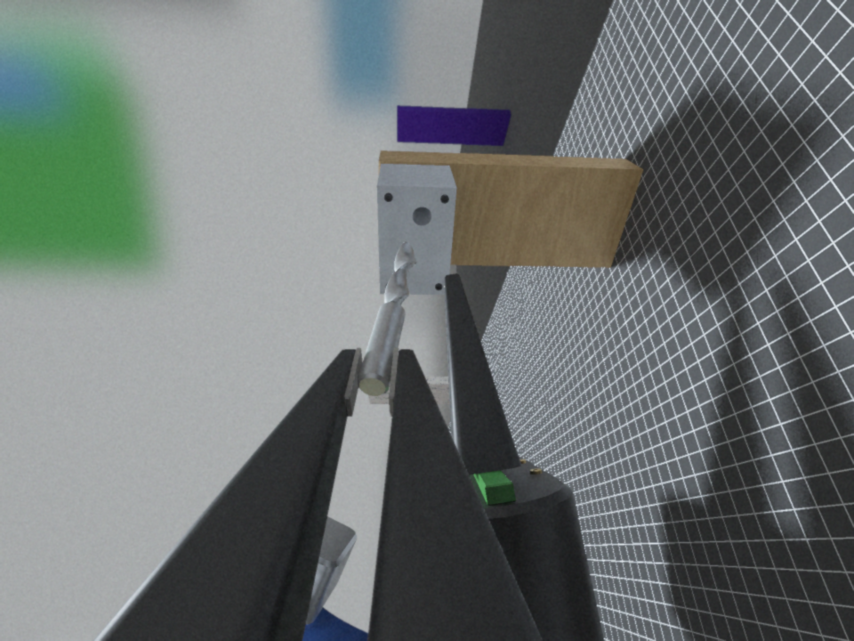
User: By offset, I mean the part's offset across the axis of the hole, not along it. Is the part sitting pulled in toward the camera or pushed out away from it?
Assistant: Pushed out away from the camera, 1.0 mm.
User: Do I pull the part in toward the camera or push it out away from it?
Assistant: Pull it in toward the camera, 1.0 mm.
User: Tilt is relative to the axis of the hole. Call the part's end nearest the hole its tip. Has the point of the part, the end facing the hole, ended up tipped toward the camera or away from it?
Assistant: Toward the camera
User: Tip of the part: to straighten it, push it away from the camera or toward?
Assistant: Away
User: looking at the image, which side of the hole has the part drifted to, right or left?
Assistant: left
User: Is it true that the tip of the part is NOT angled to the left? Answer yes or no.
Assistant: yes
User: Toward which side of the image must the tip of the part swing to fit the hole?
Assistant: Left
